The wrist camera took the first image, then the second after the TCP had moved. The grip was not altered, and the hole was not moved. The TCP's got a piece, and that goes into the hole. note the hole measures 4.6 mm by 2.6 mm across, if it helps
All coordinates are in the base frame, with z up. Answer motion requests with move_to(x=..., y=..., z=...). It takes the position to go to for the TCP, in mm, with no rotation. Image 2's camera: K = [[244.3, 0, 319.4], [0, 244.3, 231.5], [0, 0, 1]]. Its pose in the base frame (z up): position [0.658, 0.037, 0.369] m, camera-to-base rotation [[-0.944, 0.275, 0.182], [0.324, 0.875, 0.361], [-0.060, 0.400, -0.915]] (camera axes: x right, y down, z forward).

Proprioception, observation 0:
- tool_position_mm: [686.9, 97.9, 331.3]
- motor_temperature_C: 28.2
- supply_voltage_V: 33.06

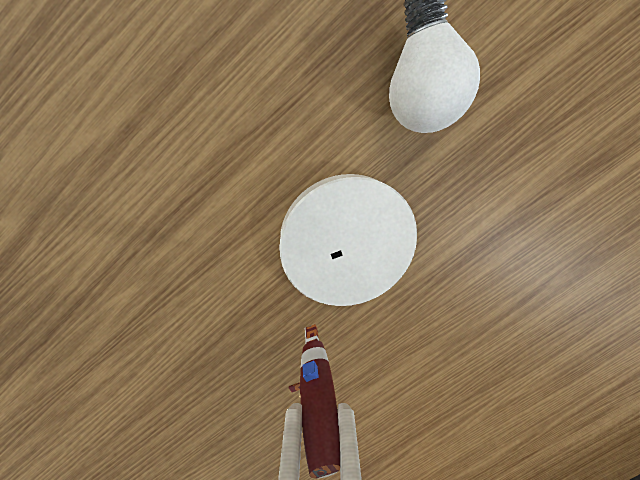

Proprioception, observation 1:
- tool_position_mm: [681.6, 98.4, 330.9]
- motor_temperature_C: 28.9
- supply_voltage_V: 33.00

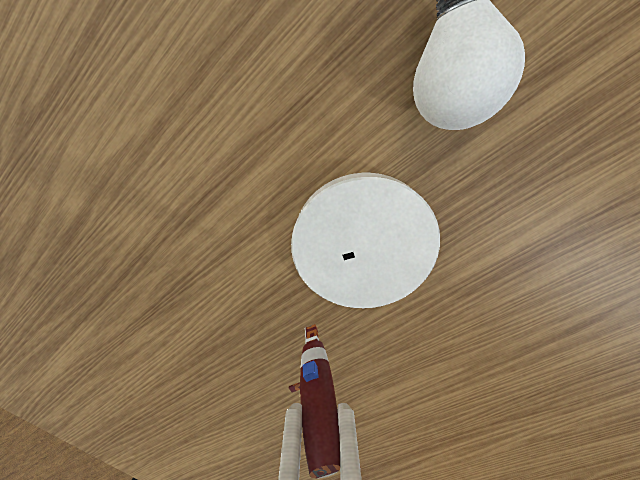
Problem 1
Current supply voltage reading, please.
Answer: 33.00 V
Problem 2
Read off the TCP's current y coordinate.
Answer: 98.4 mm
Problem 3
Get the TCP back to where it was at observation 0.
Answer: move_to(x=686.9, y=97.9, z=331.3)
